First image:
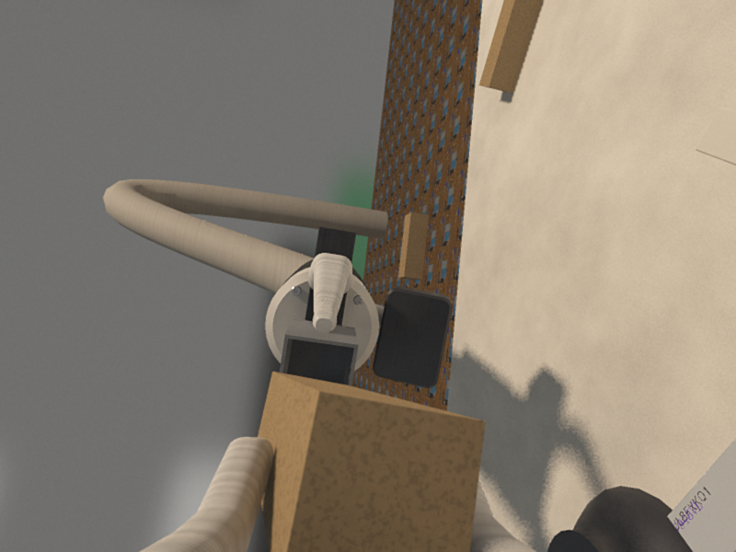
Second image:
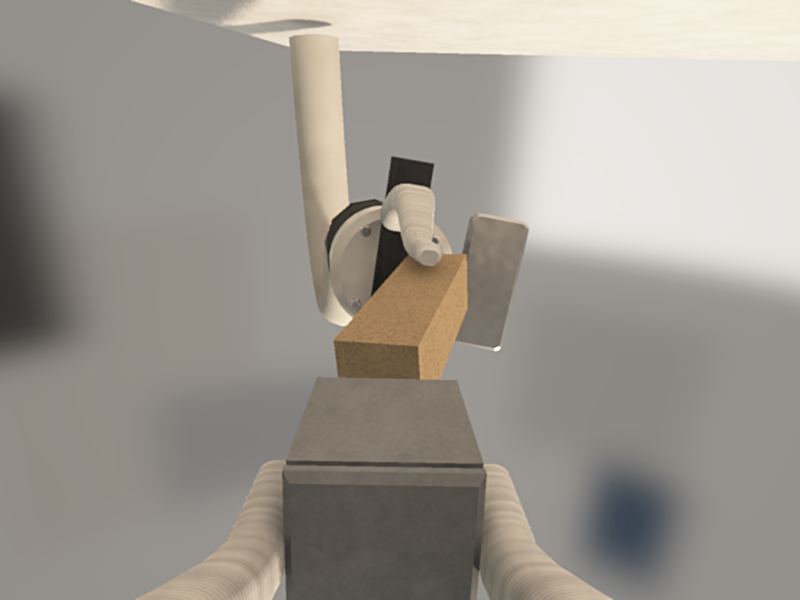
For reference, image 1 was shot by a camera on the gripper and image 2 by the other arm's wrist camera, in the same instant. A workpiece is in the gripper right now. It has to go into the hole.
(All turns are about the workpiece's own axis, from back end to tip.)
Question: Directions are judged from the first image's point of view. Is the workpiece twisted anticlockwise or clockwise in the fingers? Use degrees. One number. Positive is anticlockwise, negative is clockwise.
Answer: -9
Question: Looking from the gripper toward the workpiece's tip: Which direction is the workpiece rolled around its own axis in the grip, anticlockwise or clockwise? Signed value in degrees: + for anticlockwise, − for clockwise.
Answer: -9
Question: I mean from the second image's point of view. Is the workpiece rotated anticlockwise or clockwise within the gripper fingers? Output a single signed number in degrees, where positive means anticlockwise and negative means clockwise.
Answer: 9
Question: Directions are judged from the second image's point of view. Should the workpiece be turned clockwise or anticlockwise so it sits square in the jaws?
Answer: clockwise
